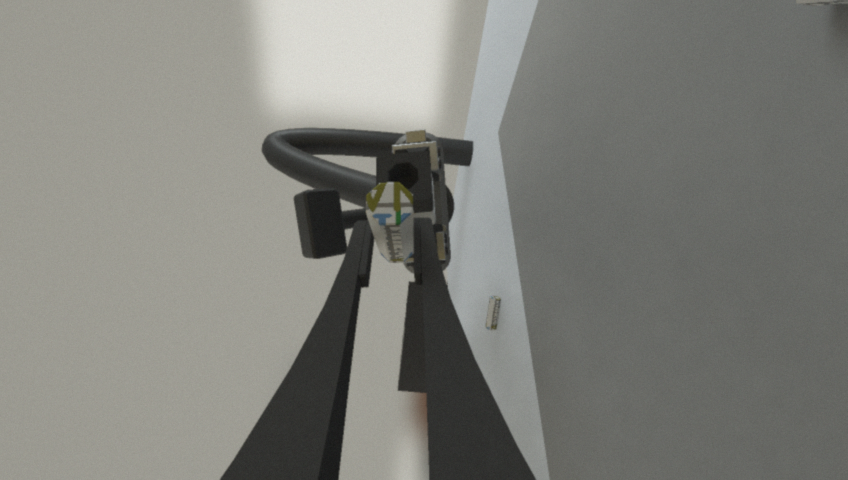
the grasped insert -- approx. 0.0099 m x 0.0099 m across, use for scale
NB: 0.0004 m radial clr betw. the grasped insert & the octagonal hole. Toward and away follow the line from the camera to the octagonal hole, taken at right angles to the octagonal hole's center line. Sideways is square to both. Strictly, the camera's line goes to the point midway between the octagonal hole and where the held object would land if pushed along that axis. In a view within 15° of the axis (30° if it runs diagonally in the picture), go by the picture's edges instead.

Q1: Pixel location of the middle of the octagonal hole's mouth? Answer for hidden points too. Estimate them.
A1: (403, 176)
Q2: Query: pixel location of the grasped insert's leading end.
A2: (396, 247)
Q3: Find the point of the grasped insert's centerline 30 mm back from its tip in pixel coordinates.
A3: (389, 203)
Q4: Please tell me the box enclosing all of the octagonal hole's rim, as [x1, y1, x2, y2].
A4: [388, 162, 418, 190]
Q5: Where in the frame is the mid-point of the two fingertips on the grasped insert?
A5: (394, 224)
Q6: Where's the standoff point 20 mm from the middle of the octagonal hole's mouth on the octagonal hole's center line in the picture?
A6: (393, 142)
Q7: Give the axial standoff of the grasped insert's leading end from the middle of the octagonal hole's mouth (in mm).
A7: 10.1 mm
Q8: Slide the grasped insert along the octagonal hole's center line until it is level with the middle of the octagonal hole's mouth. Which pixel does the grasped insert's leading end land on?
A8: (401, 256)
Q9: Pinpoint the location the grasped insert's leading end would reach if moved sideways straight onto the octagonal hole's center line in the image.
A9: (398, 160)
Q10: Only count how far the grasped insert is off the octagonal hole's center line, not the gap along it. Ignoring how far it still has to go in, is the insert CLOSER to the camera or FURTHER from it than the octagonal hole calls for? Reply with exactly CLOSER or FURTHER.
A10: CLOSER
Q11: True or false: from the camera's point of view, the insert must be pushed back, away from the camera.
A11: True
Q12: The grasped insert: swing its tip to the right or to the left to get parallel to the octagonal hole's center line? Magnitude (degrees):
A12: Right, 6°
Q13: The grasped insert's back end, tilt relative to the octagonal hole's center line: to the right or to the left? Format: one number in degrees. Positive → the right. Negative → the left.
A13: +6
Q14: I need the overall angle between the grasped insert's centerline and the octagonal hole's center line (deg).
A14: 7°
